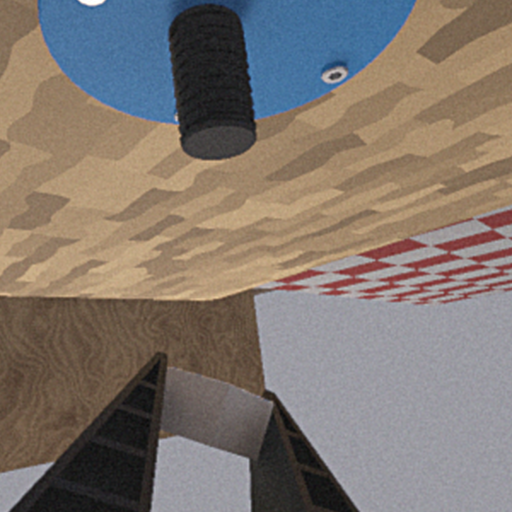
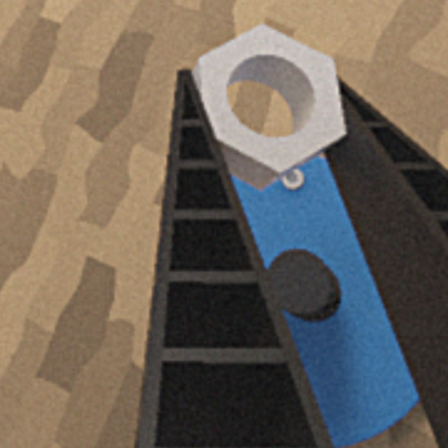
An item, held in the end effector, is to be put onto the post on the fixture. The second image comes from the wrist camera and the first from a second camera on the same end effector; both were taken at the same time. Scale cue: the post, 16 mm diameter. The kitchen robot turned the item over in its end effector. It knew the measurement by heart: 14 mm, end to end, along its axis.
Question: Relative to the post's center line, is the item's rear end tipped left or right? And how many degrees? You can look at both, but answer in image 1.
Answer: 25° left
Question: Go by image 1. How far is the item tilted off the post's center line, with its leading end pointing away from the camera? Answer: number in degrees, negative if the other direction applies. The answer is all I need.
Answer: 6
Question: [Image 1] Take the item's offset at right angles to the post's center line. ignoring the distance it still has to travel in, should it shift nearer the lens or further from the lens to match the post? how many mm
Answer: nearer the lens, 25.4 mm
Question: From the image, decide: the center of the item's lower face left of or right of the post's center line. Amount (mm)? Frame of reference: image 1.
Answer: 7.2 mm left
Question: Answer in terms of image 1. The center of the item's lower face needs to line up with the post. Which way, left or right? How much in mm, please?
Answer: 7.2 mm right
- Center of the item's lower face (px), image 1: [215, 385]
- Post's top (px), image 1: [219, 144]
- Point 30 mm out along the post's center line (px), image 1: [237, 290]
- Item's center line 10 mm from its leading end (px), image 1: [202, 425]
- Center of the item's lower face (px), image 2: [251, 118]
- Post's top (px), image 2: [298, 281]
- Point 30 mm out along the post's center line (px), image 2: [277, 264]
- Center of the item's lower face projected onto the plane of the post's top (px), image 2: [287, 173]
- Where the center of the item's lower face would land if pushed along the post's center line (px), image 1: [193, 195]
